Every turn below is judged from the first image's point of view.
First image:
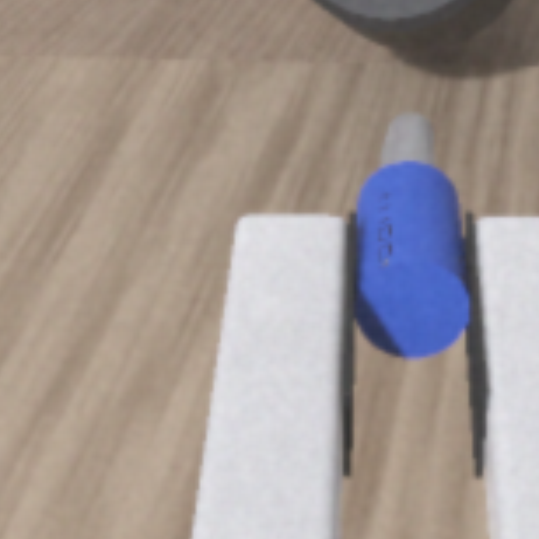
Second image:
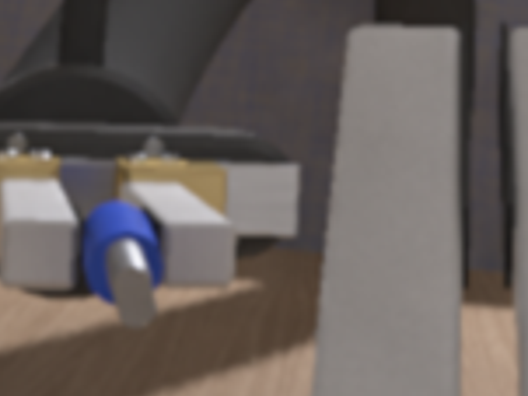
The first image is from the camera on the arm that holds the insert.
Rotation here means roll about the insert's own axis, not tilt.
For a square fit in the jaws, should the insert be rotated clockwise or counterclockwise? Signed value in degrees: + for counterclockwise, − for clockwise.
15
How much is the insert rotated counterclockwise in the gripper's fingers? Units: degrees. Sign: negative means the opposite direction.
-15
